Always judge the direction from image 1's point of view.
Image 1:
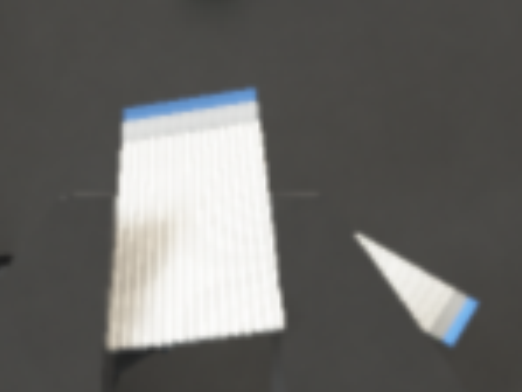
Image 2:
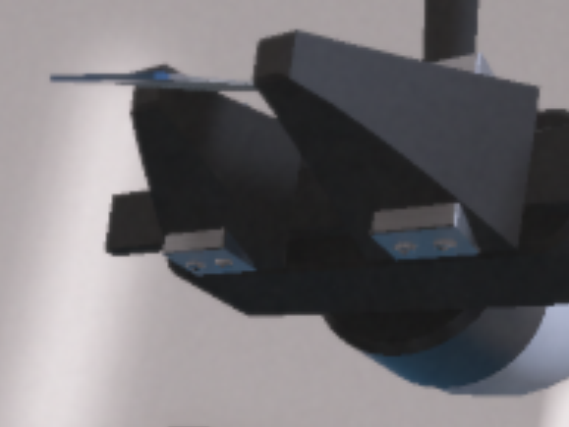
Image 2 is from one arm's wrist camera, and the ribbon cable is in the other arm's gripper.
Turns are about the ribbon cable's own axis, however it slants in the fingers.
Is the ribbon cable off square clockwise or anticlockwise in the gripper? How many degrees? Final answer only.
Anticlockwise, 9 degrees

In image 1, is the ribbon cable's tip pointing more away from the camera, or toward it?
Away

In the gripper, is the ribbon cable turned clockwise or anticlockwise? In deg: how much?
Anticlockwise, 9 degrees
